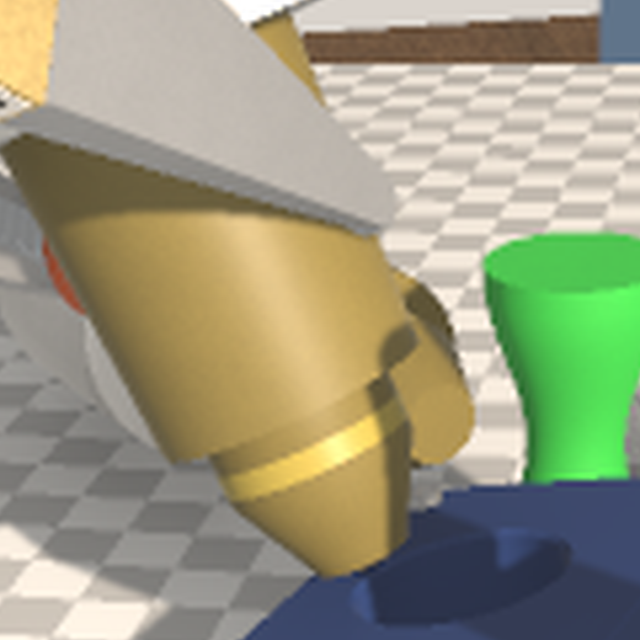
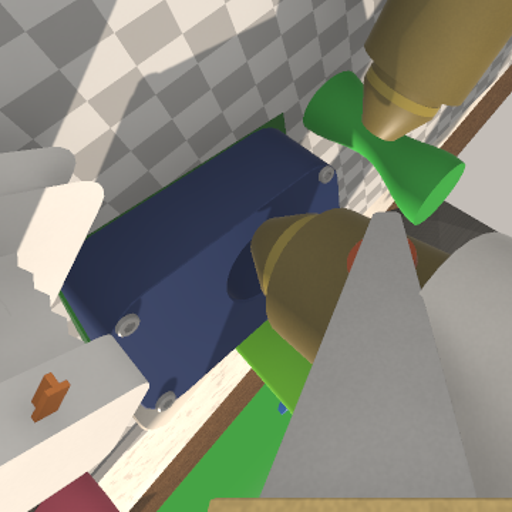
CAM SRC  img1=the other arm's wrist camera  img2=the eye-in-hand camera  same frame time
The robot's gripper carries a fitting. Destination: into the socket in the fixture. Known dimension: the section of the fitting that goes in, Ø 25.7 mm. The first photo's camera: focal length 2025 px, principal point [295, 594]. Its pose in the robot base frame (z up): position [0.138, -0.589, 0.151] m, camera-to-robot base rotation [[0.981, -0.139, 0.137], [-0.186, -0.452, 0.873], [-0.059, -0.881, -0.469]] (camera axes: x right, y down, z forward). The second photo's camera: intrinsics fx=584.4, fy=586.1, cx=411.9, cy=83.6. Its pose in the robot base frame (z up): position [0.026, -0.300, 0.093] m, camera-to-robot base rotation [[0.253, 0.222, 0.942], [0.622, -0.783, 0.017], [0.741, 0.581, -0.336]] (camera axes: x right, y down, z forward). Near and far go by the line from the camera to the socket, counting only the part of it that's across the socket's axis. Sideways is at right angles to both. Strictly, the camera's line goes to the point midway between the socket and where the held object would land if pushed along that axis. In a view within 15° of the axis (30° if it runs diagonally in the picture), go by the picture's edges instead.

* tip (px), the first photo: [363, 555]
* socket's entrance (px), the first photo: [460, 575]
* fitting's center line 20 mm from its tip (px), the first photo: [299, 417]
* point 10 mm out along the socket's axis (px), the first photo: [442, 504]
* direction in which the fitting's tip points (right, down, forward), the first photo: [0.42, 0.88, 0.23]
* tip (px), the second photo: [269, 238]
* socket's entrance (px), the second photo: [267, 260]
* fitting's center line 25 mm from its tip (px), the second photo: [327, 276]
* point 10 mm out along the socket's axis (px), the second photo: [288, 279]
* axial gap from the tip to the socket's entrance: 3.3 mm
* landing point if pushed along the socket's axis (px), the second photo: [261, 232]
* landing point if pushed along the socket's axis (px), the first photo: [369, 578]

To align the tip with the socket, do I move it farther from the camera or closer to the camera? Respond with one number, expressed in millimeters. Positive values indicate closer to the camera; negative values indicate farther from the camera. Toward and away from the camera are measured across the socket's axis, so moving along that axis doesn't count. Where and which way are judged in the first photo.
7.4

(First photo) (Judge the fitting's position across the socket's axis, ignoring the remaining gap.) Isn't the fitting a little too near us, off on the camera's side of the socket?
No

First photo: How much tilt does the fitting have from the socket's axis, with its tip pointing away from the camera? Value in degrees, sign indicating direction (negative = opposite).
-6.9

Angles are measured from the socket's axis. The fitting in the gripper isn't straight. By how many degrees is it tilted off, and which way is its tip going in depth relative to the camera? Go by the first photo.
6.9°, tip toward the camera

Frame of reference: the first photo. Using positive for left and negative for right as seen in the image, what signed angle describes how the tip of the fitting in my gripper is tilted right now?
-9.7°

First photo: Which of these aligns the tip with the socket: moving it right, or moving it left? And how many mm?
11.4 mm right

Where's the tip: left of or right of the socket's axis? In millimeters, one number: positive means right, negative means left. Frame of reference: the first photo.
-11.4
